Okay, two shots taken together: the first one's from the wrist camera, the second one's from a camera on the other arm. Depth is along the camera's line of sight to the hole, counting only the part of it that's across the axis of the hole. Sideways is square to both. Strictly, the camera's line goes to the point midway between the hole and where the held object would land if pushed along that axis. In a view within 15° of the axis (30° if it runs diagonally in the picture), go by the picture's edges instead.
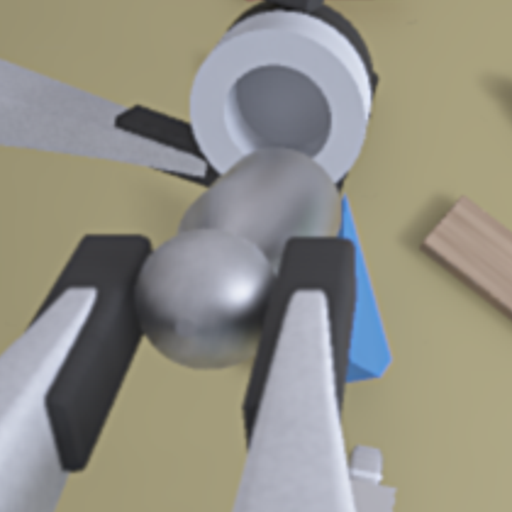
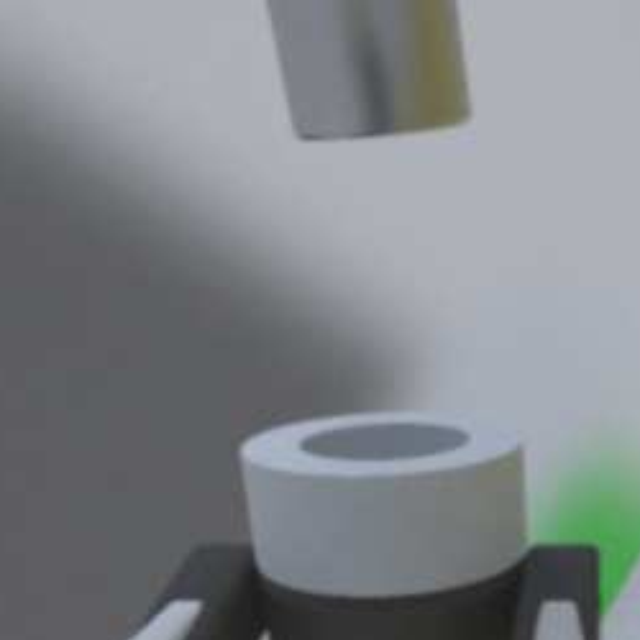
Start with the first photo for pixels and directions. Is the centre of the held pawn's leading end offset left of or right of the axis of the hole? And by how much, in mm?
right, 5.0 mm
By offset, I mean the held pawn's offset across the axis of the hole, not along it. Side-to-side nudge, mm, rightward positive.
-5.0 mm
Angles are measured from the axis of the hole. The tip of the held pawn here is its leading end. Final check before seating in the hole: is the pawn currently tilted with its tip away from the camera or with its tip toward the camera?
It is tilted with its tip 4° away from the camera.
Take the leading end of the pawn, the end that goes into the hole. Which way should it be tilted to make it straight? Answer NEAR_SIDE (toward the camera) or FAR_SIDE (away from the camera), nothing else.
NEAR_SIDE
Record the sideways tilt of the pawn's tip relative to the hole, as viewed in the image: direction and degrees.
Right, 7°
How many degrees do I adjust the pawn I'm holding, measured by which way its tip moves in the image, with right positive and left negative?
-7°
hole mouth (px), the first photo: (278, 117)
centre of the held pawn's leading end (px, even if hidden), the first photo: (281, 207)
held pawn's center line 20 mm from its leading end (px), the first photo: (241, 258)
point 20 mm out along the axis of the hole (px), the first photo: (258, 164)
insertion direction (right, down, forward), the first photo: [0.00, -0.51, 0.86]
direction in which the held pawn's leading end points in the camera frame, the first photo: [0.09, -0.41, 0.91]
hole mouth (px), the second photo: (385, 440)
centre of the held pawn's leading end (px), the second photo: (385, 130)
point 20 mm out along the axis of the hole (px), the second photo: (366, 228)
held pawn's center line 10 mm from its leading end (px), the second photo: (363, 7)
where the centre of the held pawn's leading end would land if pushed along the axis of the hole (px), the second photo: (409, 429)
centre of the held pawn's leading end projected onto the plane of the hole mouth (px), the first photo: (306, 134)
